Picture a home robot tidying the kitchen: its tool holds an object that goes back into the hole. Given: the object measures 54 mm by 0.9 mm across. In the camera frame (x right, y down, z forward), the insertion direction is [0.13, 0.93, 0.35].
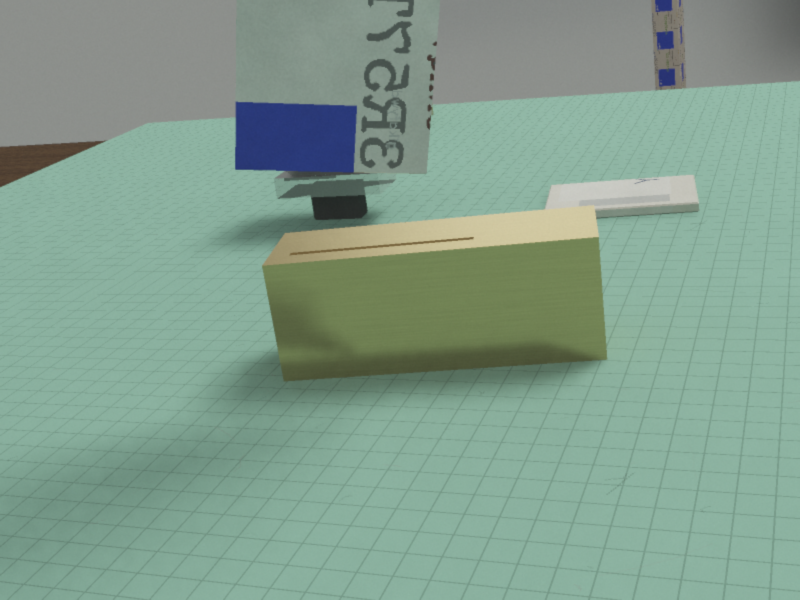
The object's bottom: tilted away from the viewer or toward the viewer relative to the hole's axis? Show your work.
If it were straight, the object would be seen about 77° from end-on
It's seen about 74° from end-on
Its upper end leans 77 - 74 = 3° toward the viewer, so its bottom points away from the viewer
So: away

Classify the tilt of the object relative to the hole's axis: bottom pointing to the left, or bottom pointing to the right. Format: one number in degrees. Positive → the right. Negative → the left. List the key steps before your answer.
Bottom at (332, 171)
30 mm back along its center line: (336, 64)
If it were straight, that would be at (315, 64)
The difference has a component of 21.5 px to the right
At about 3.69 px/mm, that's 21.5 / 3.69 = 5.8 mm
Its upper end leans asin(5.8 / 30) = 11° that way, so its bottom points to the left
So: -11

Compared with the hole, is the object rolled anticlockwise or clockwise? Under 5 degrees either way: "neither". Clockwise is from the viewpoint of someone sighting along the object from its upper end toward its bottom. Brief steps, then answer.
Across its bottom, its midline runs from (240, 169) to (421, 173)
Matched to the hole, that would run from (243, 163) to (422, 180)
So it's rolled about 16° anticlockwise
So: anticlockwise

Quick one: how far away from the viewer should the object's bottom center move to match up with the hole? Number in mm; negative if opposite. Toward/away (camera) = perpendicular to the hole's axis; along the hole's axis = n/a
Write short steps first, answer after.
Bottom at (332, 171), hole at (380, 246)
Gap along the axis ≈ 25.9 mm
Pushed straight in, it lands at (345, 258)
Its miss has a component of 6.6 px toward the viewer
Scale that way ≈ 1.05 px/mm
Offset = 6.6 / 1.05 = 6.3 mm
So: 6.3

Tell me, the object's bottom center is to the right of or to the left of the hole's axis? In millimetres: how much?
left, 10.6 mm

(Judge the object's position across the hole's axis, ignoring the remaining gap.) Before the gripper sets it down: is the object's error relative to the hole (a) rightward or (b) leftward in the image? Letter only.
b
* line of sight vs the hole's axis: 72 degrees
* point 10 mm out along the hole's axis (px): (375, 213)
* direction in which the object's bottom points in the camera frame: [-0.07, 0.92, 0.38]
